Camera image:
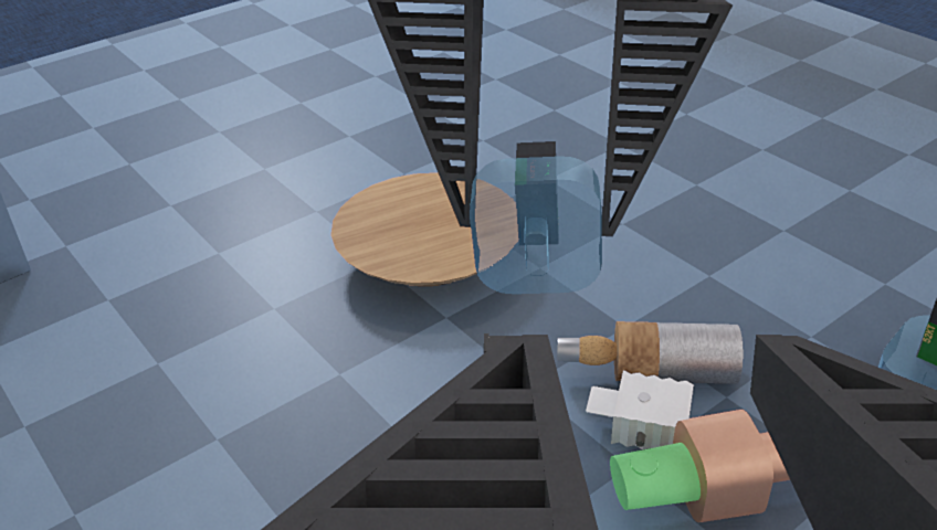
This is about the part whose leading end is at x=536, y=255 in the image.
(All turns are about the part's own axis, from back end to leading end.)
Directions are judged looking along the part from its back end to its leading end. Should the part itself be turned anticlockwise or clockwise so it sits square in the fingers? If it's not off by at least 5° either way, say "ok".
ok
